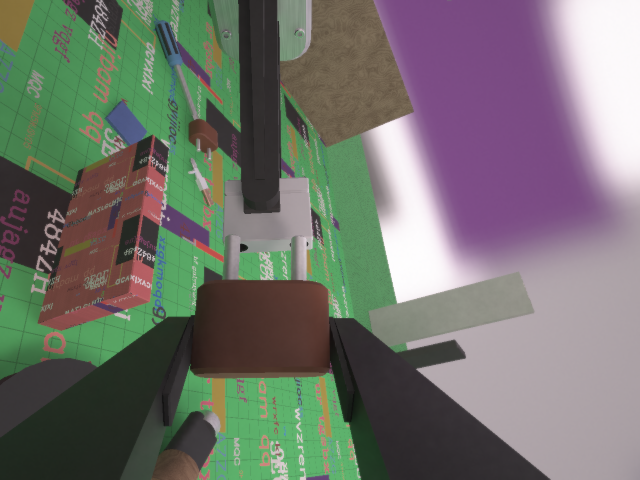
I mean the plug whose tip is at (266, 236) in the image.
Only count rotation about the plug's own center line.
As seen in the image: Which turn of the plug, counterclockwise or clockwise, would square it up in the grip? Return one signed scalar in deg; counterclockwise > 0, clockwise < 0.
-3

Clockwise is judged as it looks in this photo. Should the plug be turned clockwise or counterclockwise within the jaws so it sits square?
Clockwise

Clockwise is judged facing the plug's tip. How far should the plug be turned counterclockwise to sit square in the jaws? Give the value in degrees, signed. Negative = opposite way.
+3

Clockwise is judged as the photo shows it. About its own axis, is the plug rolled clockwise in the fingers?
No
